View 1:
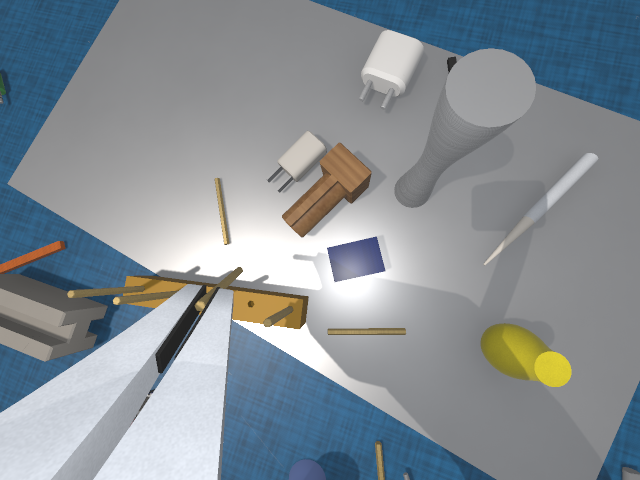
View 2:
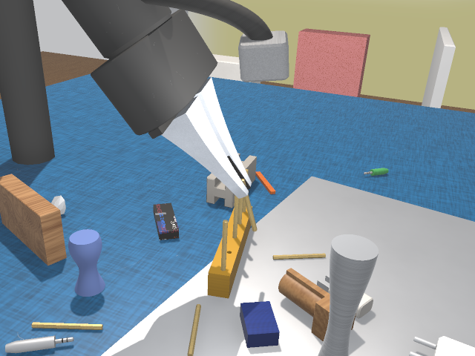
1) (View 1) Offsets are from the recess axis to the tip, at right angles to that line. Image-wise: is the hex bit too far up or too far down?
Too far up

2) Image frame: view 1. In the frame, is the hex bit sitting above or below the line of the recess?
Above

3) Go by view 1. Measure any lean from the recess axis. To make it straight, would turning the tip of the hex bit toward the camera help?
Yes

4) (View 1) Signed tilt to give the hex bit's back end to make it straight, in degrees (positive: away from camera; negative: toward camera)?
+5.3°

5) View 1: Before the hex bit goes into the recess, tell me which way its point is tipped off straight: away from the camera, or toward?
Away

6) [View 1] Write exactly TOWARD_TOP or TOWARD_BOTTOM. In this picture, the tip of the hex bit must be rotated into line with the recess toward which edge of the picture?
TOWARD_BOTTOM

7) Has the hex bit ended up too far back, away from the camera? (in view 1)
No

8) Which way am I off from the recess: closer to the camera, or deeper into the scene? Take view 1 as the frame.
Closer to the camera.

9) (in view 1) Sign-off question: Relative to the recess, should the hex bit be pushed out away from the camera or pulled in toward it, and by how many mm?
Out away from the camera, 6.5 mm
